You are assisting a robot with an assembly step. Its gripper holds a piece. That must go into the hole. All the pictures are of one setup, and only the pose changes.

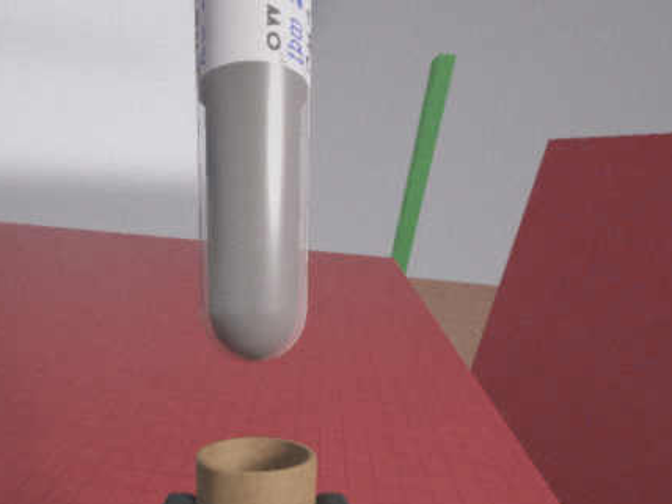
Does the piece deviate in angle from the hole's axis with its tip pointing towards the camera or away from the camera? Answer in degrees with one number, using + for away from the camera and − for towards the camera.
0.0
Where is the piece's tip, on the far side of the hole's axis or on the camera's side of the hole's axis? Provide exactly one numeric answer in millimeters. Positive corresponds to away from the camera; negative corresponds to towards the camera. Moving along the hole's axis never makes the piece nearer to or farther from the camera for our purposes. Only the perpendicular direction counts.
-0.6

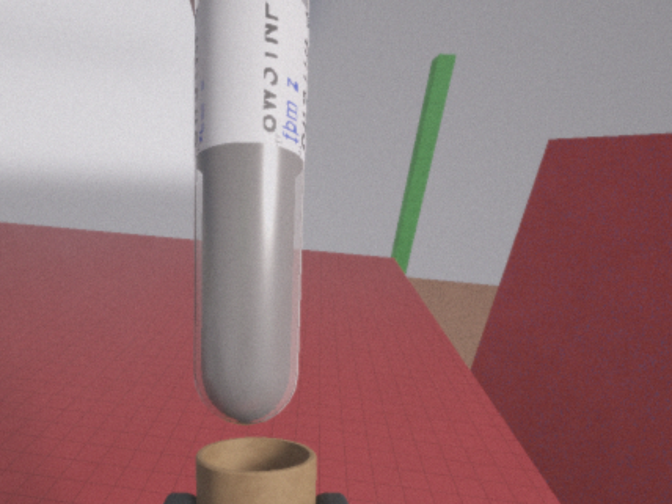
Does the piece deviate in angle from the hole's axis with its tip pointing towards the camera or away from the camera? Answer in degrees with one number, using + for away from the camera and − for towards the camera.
-1.3
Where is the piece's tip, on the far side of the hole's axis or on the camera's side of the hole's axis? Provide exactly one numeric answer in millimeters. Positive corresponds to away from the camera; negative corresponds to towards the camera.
-1.2

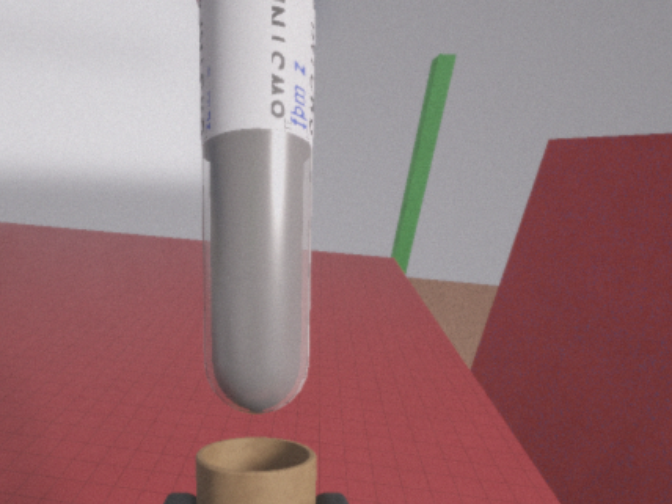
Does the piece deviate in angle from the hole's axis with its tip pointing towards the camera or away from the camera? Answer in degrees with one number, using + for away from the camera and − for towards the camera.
-0.1
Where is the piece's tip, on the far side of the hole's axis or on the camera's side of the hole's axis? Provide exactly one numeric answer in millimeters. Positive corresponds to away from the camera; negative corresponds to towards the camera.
-0.5
